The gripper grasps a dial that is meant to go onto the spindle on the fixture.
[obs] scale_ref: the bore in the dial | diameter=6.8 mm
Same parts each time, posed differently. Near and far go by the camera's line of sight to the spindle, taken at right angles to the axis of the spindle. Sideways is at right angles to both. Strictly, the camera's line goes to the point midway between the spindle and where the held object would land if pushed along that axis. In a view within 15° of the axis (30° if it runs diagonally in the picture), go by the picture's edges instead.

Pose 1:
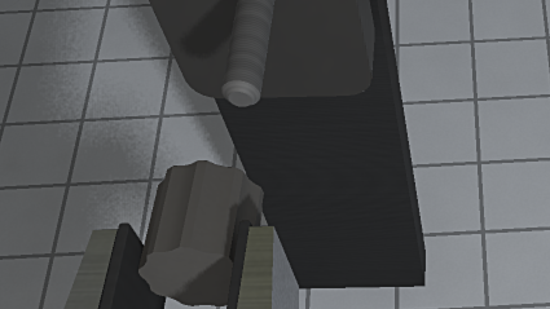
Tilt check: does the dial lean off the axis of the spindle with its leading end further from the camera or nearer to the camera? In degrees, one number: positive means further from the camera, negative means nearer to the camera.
4
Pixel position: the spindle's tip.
[240, 99]

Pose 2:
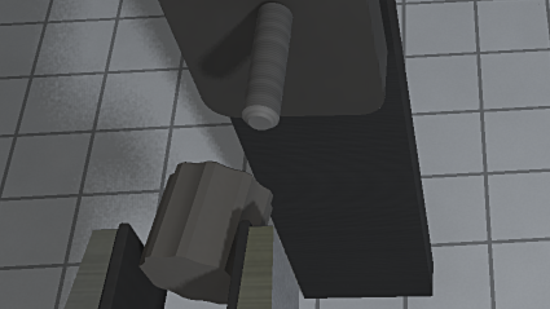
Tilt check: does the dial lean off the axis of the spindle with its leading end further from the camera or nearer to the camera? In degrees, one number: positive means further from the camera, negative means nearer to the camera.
-7
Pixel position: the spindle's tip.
[259, 123]

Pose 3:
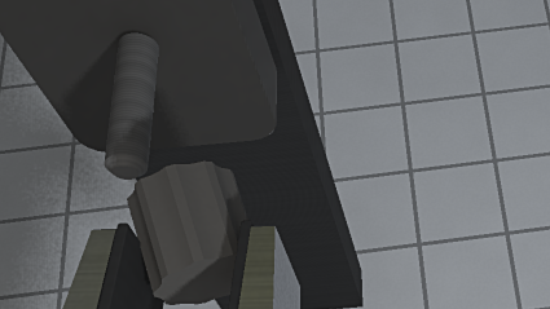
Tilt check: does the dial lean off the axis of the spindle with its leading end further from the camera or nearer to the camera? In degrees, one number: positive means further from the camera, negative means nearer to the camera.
-2
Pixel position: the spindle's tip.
[125, 172]

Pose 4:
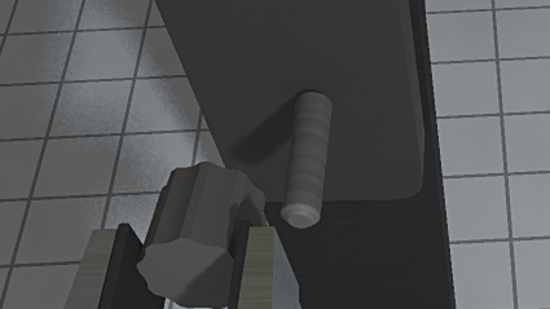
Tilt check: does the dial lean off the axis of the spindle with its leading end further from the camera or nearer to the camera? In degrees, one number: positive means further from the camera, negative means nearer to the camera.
8
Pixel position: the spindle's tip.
[299, 221]

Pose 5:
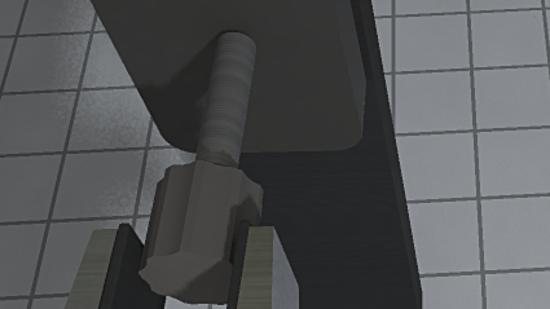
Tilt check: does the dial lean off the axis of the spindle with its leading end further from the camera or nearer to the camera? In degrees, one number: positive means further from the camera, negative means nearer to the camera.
0
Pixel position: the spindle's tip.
[215, 170]

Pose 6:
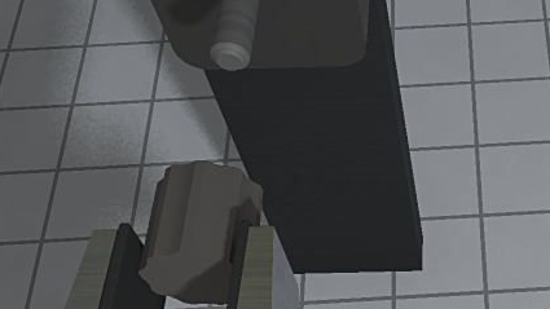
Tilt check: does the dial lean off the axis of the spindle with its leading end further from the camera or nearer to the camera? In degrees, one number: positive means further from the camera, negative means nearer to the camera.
0
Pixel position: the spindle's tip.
[228, 62]

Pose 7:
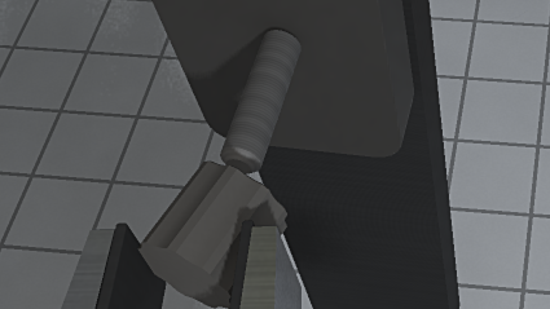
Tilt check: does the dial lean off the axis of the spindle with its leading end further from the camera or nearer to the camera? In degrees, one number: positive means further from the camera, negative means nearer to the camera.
-7
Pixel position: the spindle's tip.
[238, 166]

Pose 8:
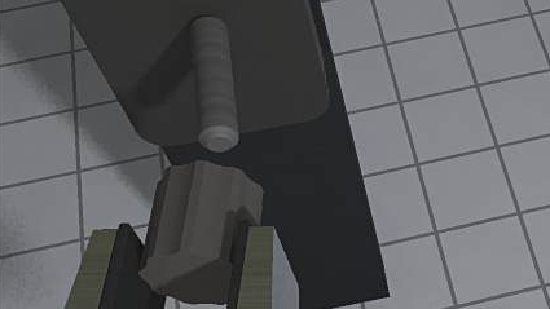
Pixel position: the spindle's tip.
[219, 144]
